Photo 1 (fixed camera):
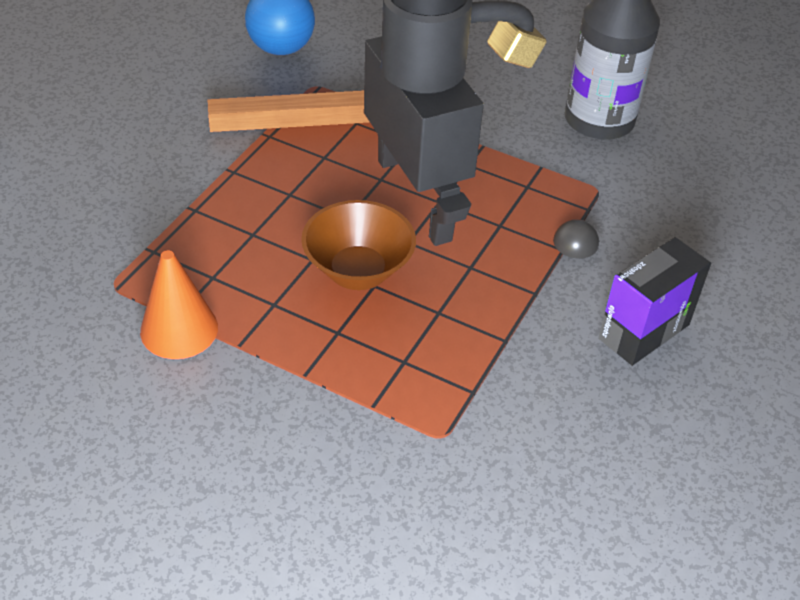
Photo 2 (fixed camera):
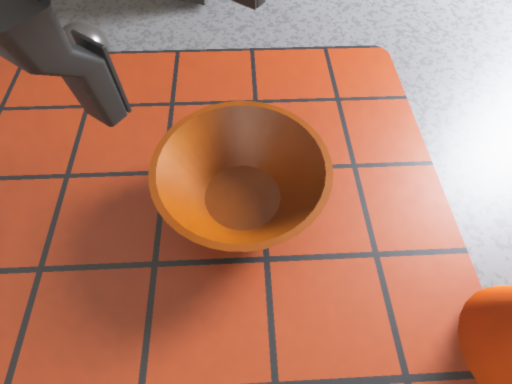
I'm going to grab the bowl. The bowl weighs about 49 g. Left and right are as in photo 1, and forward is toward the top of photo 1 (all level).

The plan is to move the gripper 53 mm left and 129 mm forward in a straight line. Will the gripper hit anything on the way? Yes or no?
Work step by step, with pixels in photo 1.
Path of the gripper's tip: (414, 199) to (349, 93)
Height above the table: 73 mm to 73 mm
Nothing is in the way.
Answer: No
